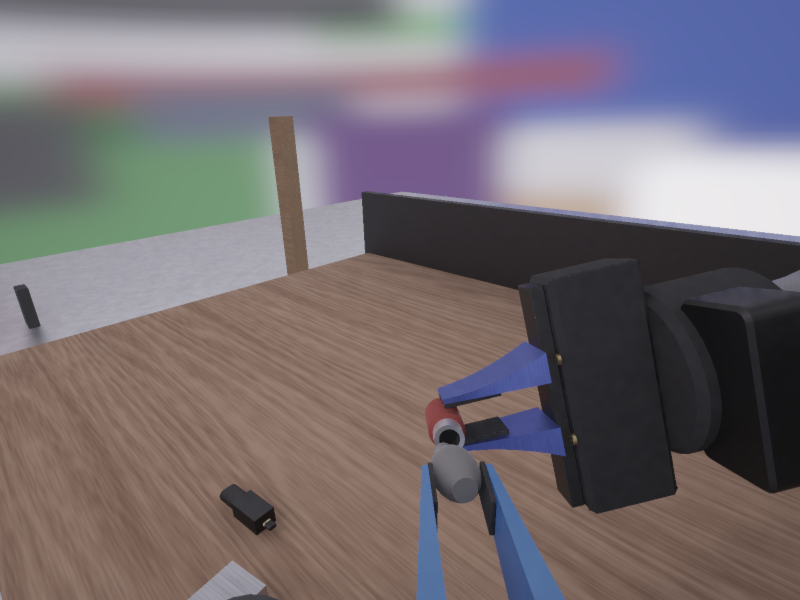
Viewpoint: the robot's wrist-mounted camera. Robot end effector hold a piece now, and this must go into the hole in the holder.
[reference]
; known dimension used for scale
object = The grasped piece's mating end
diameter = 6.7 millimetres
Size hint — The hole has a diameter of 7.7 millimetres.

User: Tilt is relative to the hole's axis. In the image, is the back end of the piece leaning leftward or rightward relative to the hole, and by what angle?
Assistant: Rightward, 7°
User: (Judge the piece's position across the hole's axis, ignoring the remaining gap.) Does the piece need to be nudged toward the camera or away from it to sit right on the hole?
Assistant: Toward it
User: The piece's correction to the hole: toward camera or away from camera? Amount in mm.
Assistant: Toward camera, 2.9 mm.
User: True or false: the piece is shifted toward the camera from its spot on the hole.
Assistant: False
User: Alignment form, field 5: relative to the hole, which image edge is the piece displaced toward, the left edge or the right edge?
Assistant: Left edge
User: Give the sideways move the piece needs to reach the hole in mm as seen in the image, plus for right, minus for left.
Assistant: +3.6 mm
